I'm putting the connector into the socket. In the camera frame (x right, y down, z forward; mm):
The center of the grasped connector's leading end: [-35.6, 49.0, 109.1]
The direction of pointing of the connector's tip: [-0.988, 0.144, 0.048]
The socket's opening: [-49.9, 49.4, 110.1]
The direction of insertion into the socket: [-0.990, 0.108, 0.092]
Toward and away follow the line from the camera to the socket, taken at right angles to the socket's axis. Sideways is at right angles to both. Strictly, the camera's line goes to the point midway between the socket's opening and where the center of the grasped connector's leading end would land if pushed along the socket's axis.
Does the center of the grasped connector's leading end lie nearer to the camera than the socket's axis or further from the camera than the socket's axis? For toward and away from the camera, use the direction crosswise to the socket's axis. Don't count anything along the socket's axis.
further
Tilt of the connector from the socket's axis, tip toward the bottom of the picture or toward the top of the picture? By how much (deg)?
down, 3 degrees
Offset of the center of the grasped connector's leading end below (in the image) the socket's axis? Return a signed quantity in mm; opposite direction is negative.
0.9
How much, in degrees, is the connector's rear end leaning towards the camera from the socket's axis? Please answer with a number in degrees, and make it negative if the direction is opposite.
-2
